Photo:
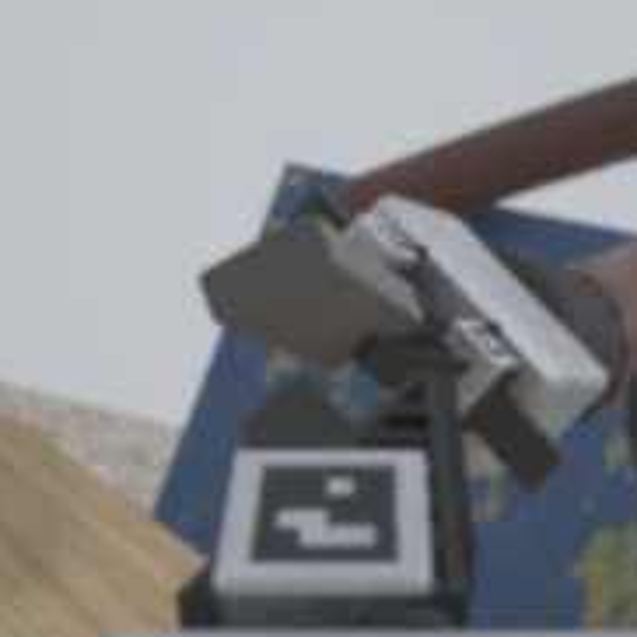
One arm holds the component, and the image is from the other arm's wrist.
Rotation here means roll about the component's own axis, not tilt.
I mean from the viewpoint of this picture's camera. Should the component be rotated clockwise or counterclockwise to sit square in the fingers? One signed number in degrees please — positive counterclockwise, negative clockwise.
17
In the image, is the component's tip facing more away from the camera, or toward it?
Toward
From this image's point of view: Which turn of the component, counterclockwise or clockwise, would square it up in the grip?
Counterclockwise
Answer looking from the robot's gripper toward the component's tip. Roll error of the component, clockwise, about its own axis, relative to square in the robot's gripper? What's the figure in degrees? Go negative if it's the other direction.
-17
